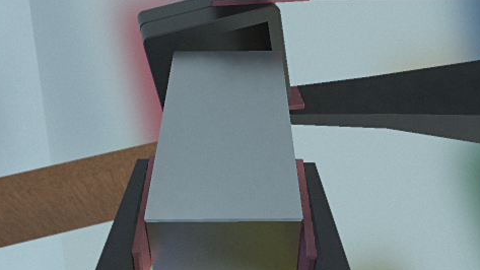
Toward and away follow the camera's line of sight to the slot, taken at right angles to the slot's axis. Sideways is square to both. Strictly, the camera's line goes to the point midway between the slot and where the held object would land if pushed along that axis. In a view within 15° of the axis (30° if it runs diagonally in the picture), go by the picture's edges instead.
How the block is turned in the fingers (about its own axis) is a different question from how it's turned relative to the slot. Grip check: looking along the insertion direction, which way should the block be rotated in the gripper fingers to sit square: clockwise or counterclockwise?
Clockwise
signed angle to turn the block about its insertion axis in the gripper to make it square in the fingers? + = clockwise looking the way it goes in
+2.0°
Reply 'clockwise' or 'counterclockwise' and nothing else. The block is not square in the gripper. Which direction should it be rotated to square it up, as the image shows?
clockwise
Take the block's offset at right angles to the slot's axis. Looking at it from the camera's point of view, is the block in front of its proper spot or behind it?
behind
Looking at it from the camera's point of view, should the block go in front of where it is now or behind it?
front
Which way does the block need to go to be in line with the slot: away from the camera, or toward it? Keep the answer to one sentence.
It needs to go toward the camera.
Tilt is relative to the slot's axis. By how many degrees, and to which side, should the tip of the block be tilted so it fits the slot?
13.9° to the left
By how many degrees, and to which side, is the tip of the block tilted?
13.9° to the right
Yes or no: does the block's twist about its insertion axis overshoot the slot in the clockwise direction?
Yes
